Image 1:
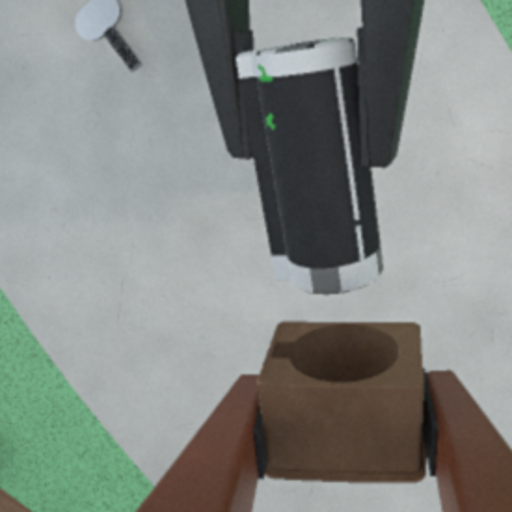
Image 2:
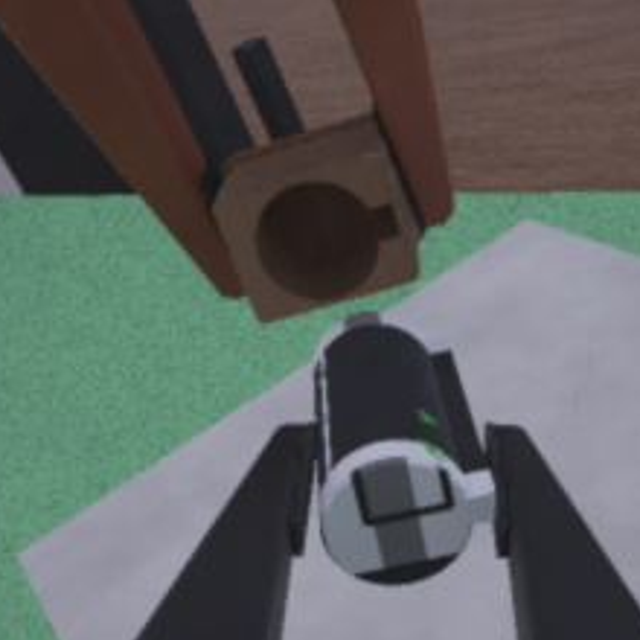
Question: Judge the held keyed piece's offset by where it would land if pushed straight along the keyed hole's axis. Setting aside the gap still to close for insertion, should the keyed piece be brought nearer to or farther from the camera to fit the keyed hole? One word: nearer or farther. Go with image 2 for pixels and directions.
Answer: nearer
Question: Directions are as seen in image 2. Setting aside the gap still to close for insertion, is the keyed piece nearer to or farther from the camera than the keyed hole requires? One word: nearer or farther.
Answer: farther
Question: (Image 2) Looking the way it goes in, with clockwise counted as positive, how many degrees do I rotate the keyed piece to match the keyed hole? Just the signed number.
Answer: -6
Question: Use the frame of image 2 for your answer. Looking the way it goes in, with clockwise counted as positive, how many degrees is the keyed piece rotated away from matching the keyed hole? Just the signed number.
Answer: +6
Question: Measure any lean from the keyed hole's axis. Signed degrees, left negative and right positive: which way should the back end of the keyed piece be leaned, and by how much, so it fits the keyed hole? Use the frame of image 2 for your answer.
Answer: -5°
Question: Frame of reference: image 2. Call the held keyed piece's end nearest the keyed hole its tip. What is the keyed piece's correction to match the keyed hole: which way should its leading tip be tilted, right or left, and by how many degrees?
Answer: Right, 5 degrees
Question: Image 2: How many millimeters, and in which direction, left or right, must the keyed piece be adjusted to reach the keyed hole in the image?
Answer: 13.0 mm, left
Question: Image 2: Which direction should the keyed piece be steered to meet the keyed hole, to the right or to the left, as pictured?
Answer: It should be steered to the left.
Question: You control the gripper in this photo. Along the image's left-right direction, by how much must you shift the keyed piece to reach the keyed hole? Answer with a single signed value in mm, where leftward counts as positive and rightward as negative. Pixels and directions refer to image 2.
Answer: +13.0 mm
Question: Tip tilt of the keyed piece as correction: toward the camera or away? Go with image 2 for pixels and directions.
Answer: As correction, the tip should be tilted 2° toward the camera.
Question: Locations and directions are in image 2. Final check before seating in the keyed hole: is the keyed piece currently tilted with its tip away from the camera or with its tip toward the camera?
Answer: It is tilted with its tip 2° away from the camera.
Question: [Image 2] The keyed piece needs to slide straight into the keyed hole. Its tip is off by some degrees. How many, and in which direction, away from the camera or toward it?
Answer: 2 degrees, away from the camera.
